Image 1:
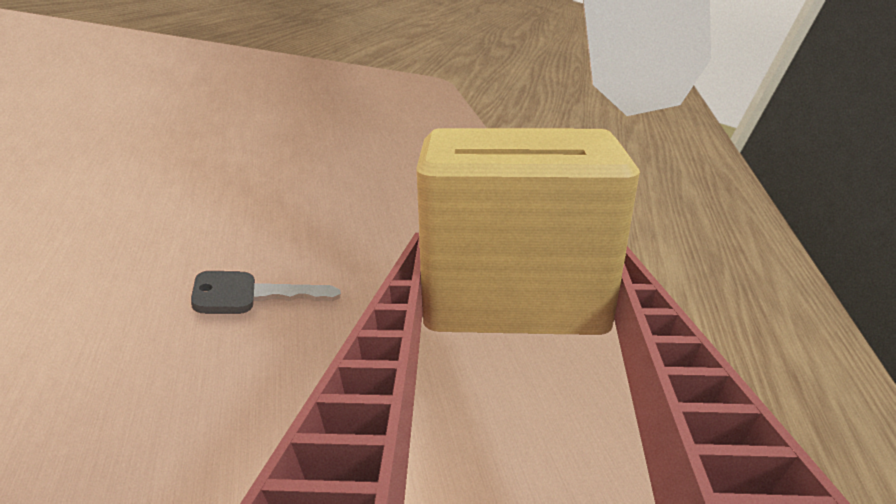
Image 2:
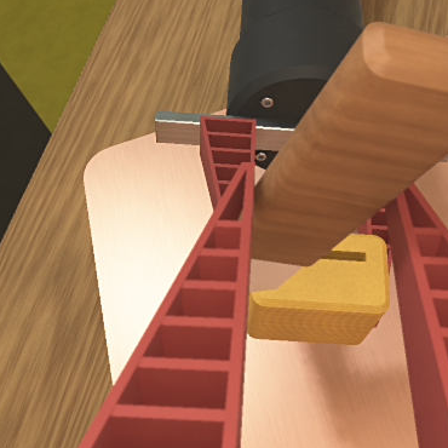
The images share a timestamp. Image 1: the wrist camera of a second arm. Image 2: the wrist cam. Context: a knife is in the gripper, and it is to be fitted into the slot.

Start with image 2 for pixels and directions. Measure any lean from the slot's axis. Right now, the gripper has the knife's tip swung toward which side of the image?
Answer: Left

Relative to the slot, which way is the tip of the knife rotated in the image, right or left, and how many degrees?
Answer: Left, 13 degrees

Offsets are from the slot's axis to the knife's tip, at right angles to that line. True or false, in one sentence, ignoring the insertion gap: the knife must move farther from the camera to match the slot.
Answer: True, it must move farther from the camera.

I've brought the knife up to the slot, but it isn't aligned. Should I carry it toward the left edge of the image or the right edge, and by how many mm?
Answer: The right edge, 25 mm

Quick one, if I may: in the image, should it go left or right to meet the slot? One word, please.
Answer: right
